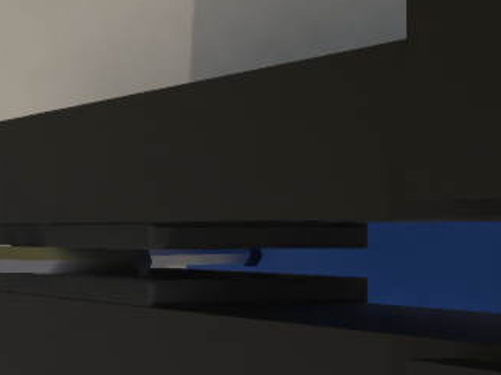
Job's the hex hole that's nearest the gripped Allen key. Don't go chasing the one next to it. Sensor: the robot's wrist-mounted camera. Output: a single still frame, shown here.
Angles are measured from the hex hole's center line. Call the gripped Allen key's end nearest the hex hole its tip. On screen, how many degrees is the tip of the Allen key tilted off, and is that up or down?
5°, up
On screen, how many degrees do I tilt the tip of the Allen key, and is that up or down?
5°, down
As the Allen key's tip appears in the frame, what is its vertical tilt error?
Tip tilted up
